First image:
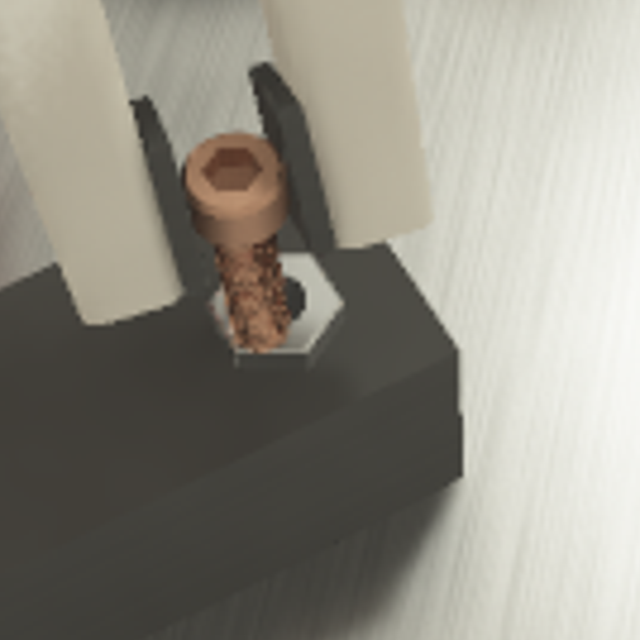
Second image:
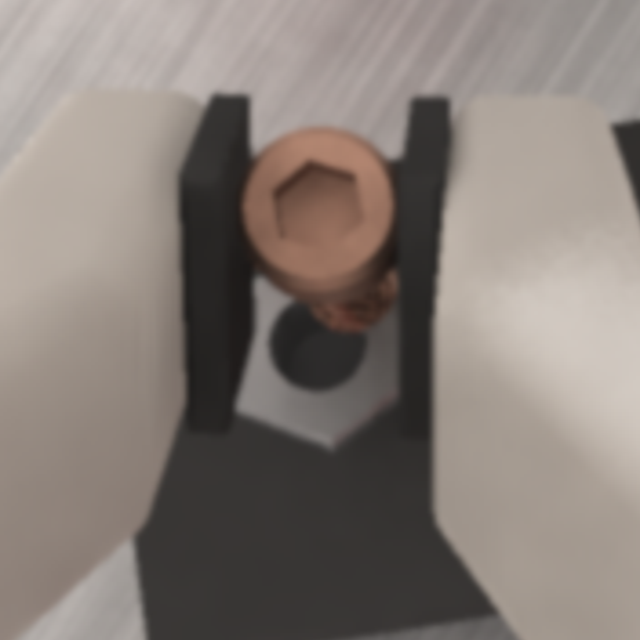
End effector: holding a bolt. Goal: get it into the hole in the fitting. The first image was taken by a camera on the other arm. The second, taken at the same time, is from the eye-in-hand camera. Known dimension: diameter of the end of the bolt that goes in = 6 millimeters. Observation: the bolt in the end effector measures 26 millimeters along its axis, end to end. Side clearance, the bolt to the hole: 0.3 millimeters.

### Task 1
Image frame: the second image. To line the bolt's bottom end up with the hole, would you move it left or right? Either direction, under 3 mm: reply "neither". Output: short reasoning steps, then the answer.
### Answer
Bottom at x=352, y=288, hole at x=317, y=343
Gap along the axis ≈ 1.2 mm
Pushed straight in, it lands at x=353, y=291
Its miss has a component of 35.4 px right
Scale that way ≈ 15.21 px/mm
Offset = 35.4 / 15.21 = 2.3 mm
Answer: neither
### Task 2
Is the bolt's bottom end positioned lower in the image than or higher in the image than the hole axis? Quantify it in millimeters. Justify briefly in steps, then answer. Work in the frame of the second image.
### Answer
Bottom at x=352, y=288, hole at x=317, y=343
Gap along the axis ≈ 1.2 mm
Pushed straight in, it lands at x=353, y=291
Its miss has a component of 51.3 px up in the image
Scale that way ≈ 14.95 px/mm
Offset = 51.3 / 14.95 = 3.4 mm
Answer: higher, 3.4 mm
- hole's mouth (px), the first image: x=274, y=300
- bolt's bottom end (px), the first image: x=261, y=328
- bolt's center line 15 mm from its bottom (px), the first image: x=245, y=241
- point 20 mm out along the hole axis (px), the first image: x=252, y=181
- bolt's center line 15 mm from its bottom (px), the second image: x=333, y=243
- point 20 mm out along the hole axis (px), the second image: x=290, y=289
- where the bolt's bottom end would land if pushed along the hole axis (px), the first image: x=262, y=335
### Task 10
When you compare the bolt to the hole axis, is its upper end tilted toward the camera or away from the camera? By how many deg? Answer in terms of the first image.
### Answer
0 degrees
